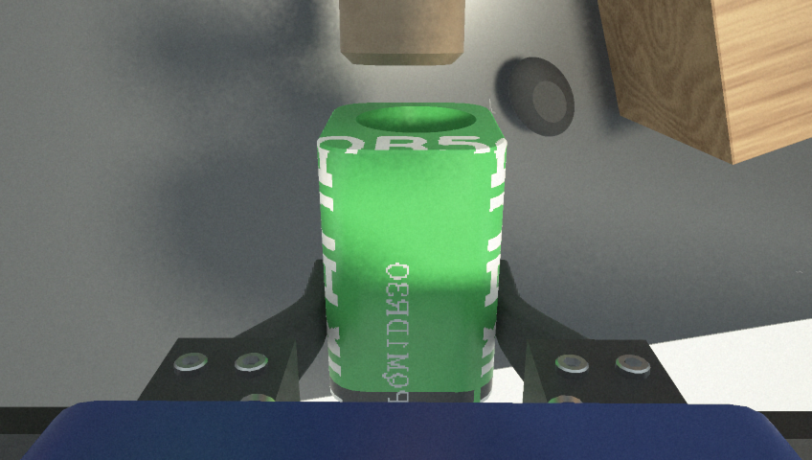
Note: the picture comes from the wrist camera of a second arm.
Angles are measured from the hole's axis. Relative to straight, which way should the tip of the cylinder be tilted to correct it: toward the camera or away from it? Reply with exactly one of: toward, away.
away
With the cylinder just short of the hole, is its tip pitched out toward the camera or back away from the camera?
Out toward the camera
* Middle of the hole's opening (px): (415, 118)
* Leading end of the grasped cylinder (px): (402, 63)
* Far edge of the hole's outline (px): (415, 106)
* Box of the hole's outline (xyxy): [355, 106, 476, 132]
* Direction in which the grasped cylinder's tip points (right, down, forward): [0.00, 0.96, 0.29]
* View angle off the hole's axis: 78°
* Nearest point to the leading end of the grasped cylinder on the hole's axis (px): (416, 63)
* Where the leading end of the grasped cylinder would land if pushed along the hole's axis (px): (402, 118)
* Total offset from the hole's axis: 3 mm
